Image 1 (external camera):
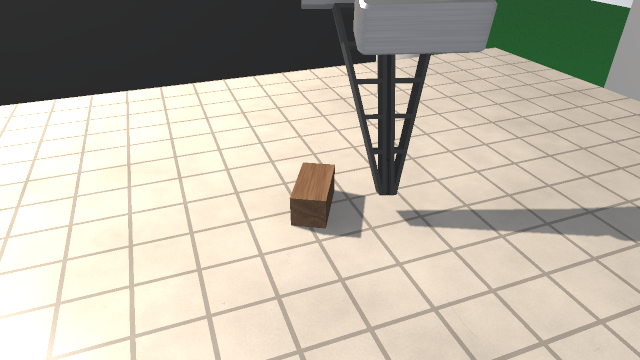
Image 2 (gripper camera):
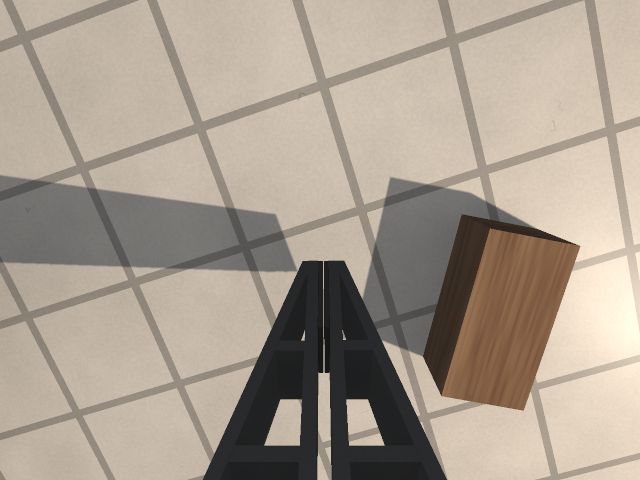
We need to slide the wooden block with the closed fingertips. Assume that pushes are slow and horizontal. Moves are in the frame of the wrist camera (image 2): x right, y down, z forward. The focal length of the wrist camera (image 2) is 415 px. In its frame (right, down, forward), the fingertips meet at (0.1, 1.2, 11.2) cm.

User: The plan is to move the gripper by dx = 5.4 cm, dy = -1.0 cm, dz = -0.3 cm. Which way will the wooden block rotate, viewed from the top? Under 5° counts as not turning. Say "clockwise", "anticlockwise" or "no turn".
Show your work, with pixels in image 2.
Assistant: The push goes from (323, 283) to (527, 248).
In image 2, it goes mostly right.
The center of mass is at (491, 308). Projected to the push's height, it's at (498, 315).
The push's line passes above the center of mass.
Pushing right, above the center of mass, turns it clockwise.
Answer: clockwise

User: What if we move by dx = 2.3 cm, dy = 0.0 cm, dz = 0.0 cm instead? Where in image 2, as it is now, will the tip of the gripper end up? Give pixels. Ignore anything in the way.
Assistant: (409, 283)

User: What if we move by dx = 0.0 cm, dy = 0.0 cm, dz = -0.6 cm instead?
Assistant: (323, 286)
